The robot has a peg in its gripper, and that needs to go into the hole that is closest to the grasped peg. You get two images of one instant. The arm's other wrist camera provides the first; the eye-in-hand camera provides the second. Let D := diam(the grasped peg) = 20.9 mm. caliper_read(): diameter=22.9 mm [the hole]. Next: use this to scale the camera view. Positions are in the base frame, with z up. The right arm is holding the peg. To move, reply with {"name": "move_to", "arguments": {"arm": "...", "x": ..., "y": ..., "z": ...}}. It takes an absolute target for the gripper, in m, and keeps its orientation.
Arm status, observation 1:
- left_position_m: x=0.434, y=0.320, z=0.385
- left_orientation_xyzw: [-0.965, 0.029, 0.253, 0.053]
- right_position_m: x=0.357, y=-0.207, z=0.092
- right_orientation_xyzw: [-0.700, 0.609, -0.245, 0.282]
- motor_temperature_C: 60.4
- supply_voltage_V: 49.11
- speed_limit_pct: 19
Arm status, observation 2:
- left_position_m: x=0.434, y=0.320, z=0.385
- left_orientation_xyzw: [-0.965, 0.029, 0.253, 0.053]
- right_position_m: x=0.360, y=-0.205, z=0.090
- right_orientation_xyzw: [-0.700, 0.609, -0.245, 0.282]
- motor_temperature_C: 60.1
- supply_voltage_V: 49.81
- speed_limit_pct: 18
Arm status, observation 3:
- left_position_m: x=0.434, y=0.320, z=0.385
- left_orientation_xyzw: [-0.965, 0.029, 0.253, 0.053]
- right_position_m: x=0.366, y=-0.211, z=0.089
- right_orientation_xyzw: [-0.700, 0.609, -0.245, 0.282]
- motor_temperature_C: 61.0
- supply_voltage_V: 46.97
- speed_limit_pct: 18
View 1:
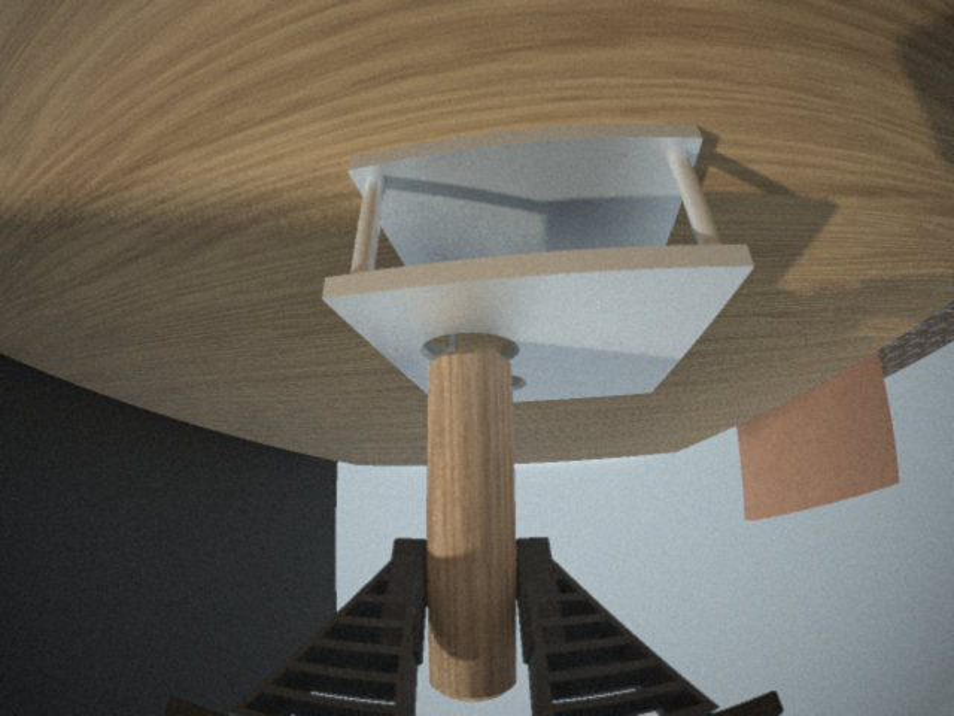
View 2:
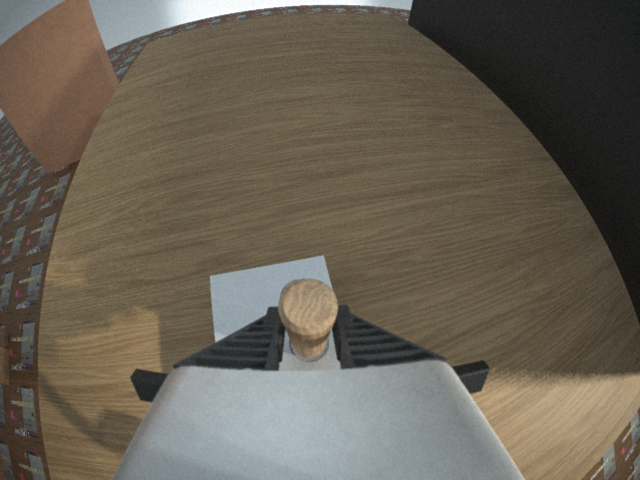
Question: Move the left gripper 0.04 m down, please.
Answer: {"name": "move_to", "arguments": {"arm": "left", "x": 0.434, "y": 0.320, "z": 0.345}}
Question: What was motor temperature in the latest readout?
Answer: 61.0 C
